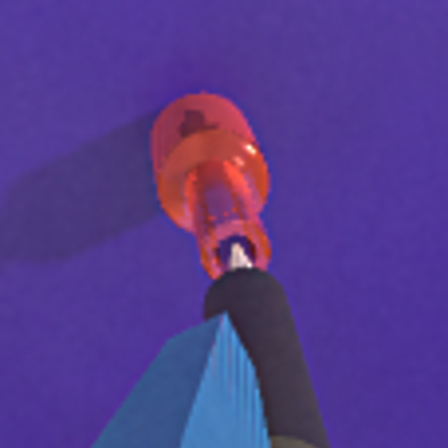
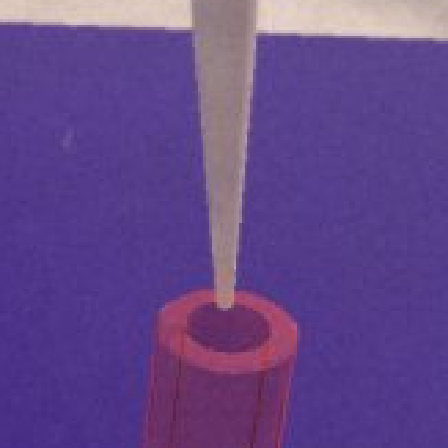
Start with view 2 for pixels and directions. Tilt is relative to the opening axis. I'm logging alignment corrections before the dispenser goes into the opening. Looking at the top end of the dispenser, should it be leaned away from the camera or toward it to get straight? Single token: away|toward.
toward

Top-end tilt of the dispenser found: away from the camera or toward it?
The top end is tilted 6.1° away from the camera.

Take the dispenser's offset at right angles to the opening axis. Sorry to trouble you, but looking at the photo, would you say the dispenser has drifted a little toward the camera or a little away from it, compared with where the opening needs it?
away

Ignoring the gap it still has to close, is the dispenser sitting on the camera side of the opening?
No

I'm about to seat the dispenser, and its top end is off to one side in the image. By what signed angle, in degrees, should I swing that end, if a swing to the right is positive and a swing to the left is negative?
6.7°

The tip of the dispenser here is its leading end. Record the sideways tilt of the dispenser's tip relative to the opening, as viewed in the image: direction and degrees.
Right, 6.7°
